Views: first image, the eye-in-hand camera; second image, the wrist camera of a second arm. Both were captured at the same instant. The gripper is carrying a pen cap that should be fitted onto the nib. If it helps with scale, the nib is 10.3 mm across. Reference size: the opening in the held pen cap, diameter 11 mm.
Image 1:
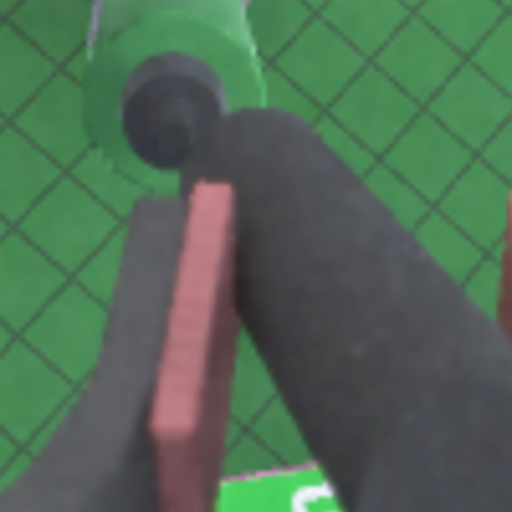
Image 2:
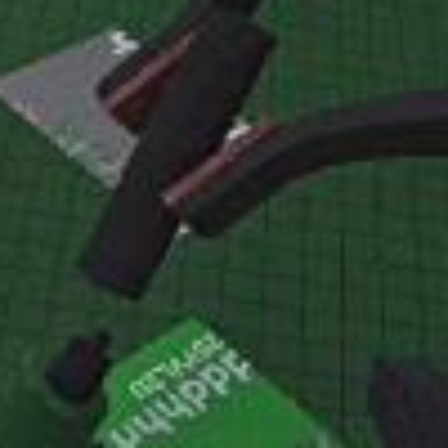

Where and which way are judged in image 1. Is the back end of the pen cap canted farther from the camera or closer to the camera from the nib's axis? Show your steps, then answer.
Leading end at (255, 180)
50 mm back along its center line: (469, 482)
If it were straight, that would be at (311, 461)
The difference has a component of 47.0 px farther from the camera
At about 17.53 px/mm, that's 47.0 / 17.53 = 2.7 mm
Its back end leans asin(2.7 / 50) = 3° that way, so its leading end points closer to the camera
Answer: farther

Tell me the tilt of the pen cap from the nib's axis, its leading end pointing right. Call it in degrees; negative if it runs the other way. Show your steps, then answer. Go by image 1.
Leading end at (255, 180)
50 mm back along its center line: (469, 482)
If it were straight, that would be at (311, 461)
The difference has a component of 158.9 px right
At about 19.55 px/mm, that's 158.9 / 19.55 = 8.1 mm
Its back end leans asin(8.1 / 50) = 9° that way, so its leading end points left
Answer: -9

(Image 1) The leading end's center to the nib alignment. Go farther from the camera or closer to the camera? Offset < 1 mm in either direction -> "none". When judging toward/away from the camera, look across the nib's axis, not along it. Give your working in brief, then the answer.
Image 1: leading end at (255, 180), nib at (174, 137)
Image 2: leading end at (109, 279), nib at (104, 334)
Let g be the gap along the axis, d the offset away from image 1's camera, and s the offset to the right in image 1
s ≈ 6.6 mm
In image 1 it looks 3.6 mm out along the axis: 0.25 g + 0.96 d - 0.1 s = 3.6
In image 2 it looks 8.5 mm out along the axis: 0.88 g + 0.44 d + 0.2 s = 8.5
Solving: g = 6.8 mm, d = 2.7 mm
Answer: closer
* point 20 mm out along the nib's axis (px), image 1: (173, 205)
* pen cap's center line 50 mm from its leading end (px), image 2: (238, 29)
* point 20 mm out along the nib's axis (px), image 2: (164, 250)
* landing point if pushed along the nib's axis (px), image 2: (90, 307)
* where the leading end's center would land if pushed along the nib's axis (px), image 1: (251, 159)

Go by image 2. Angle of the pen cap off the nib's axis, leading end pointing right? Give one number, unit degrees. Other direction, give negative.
7

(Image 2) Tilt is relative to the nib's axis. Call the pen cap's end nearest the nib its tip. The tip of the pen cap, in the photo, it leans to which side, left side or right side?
right

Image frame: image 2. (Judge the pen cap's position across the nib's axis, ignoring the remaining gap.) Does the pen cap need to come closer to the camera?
Yes.

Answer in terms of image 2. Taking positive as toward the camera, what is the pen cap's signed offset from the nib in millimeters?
-5.2 mm

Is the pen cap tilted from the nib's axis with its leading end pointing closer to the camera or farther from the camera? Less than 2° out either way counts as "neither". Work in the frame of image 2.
closer
